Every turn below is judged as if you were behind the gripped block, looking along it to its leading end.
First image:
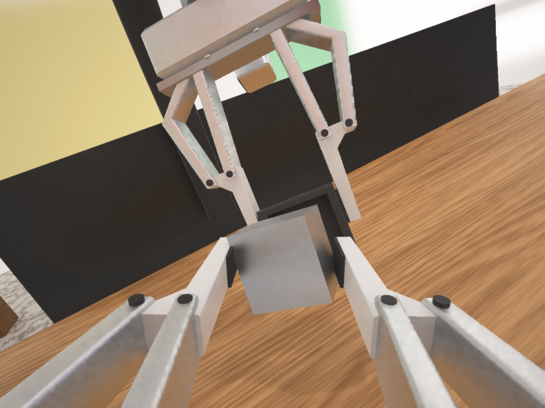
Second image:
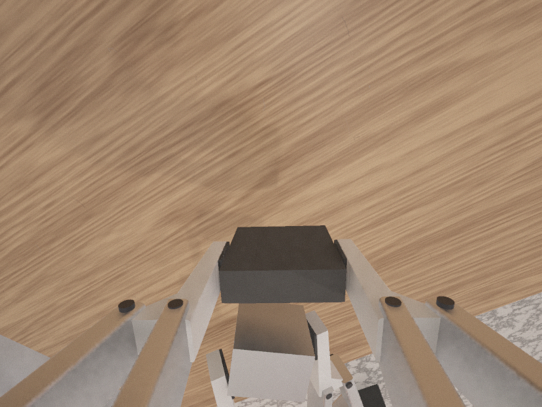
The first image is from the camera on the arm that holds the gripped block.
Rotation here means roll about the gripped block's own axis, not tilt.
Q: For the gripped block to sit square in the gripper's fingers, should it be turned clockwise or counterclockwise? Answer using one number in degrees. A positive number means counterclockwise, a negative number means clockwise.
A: -19

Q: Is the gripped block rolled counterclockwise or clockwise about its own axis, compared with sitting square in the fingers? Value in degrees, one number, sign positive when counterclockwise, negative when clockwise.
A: 19
